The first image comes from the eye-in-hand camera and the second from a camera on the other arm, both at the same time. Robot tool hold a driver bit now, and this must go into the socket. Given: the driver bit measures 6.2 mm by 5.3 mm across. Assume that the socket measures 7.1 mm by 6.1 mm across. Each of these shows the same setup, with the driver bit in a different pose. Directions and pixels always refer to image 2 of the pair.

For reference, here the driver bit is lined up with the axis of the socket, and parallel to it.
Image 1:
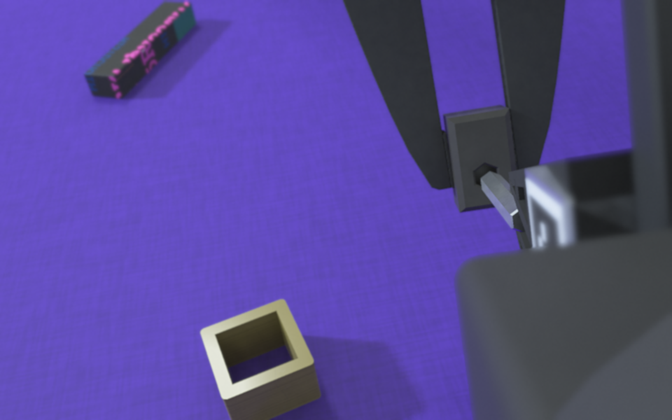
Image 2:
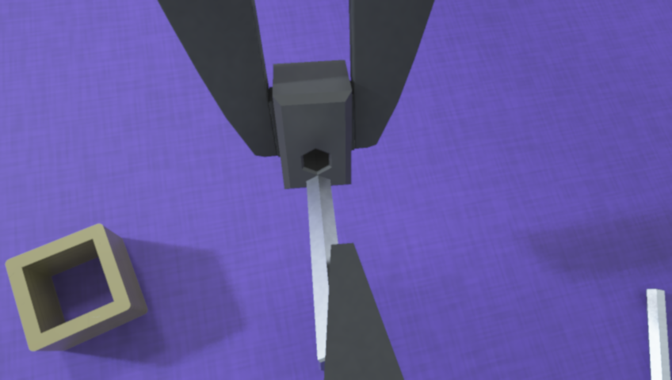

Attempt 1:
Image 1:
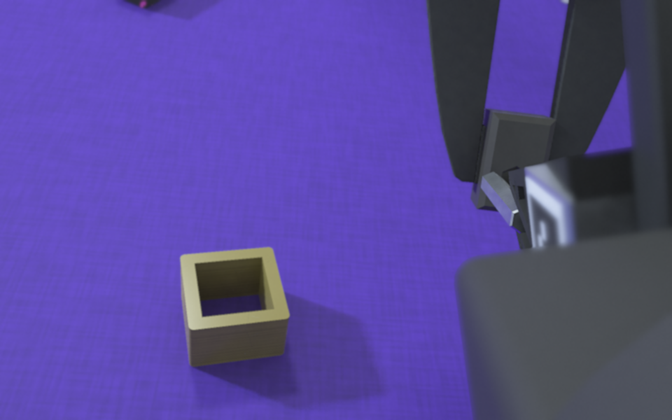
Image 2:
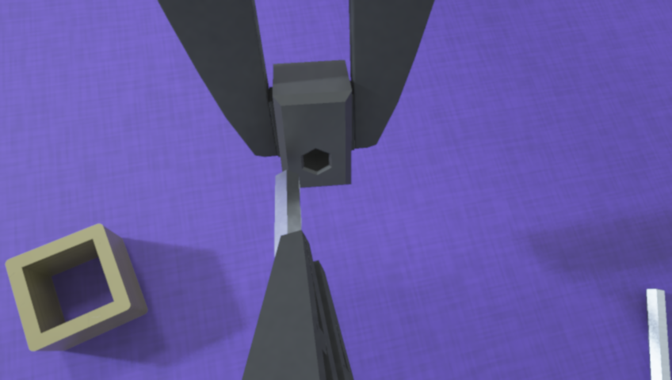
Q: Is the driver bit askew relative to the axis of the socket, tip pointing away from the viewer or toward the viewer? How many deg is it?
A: 0°
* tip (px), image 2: (287, 178)
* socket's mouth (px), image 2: (316, 161)
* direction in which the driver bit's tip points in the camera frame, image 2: [-0.09, -0.67, 0.73]

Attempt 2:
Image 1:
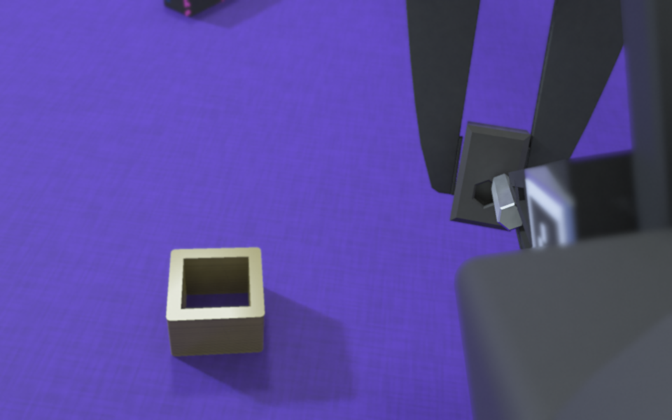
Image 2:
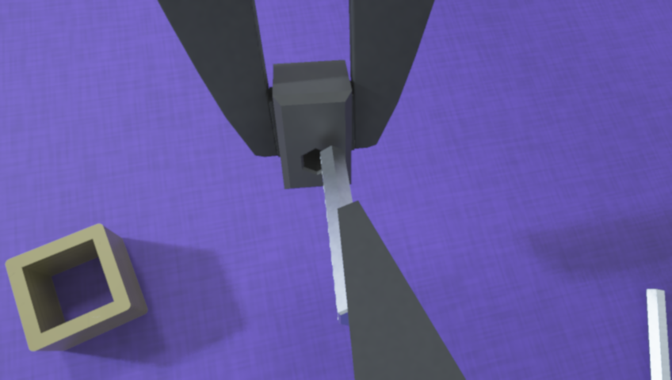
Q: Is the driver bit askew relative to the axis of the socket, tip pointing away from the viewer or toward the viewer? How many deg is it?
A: 0°
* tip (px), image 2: (332, 155)
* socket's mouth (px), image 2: (316, 161)
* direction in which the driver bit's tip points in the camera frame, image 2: [-0.09, -0.67, 0.74]

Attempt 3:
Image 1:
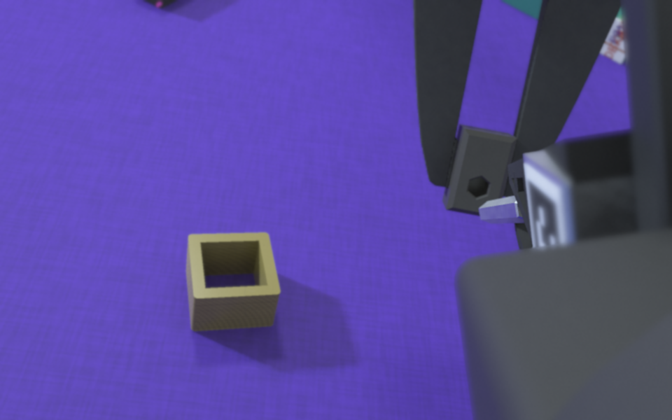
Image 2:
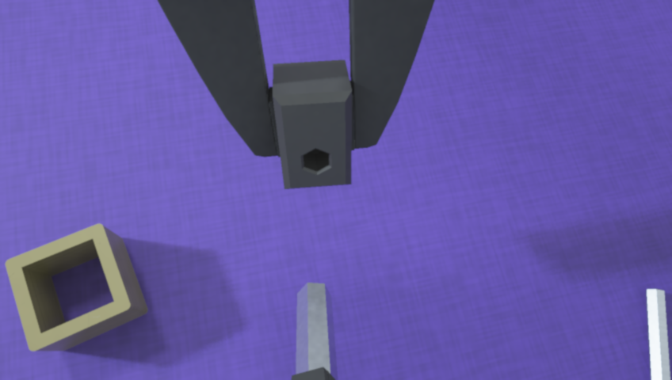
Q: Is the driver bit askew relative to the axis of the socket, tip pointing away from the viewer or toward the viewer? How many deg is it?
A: 15° away
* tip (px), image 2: (314, 293)
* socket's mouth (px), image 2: (316, 161)
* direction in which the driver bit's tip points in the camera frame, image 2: [-0.06, -0.47, 0.88]
